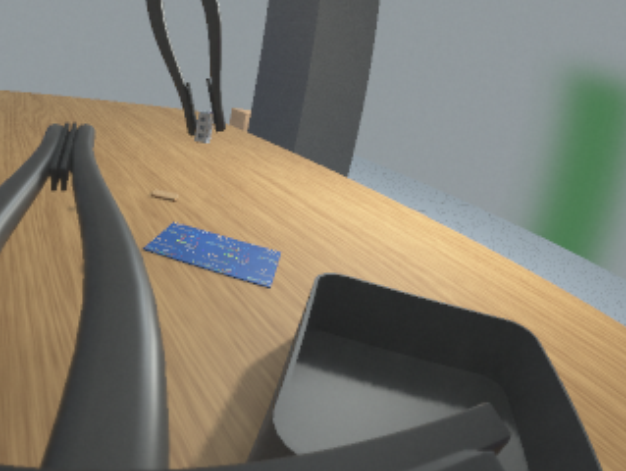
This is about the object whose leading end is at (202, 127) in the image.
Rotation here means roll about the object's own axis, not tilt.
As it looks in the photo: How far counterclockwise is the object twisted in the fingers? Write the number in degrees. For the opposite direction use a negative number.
-20.9

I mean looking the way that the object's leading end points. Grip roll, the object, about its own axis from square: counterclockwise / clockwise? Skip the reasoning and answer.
Counterclockwise
